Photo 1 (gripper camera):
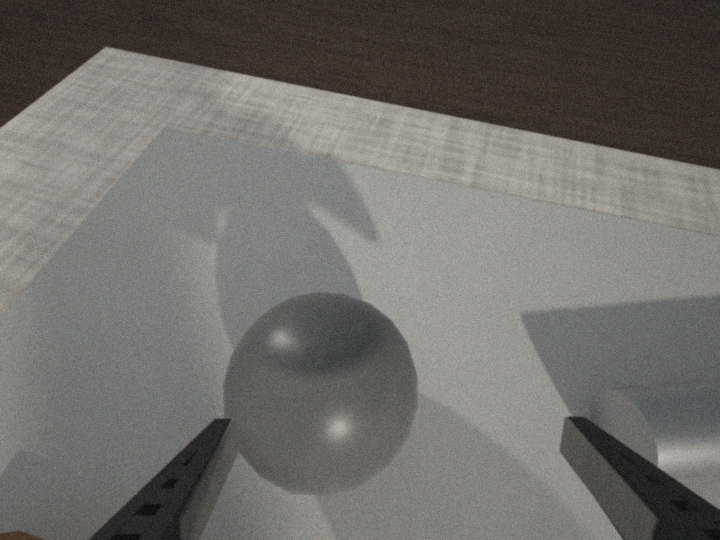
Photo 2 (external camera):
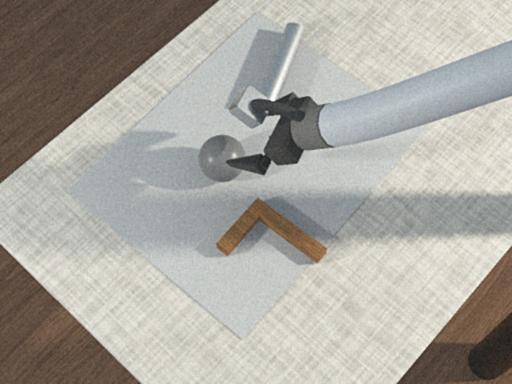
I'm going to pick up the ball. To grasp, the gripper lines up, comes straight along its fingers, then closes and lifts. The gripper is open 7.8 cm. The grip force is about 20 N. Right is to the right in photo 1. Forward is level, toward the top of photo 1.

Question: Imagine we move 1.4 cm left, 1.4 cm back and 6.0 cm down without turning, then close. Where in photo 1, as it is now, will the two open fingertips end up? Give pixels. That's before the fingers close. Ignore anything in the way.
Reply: (238, 497) and (452, 496)

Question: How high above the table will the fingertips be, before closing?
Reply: 0.8 cm

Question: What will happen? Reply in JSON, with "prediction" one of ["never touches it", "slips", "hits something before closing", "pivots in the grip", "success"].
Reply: {"prediction": "never touches it"}

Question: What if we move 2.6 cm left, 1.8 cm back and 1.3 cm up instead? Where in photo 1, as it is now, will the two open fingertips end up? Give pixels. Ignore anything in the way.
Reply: (51, 535) and (482, 532)
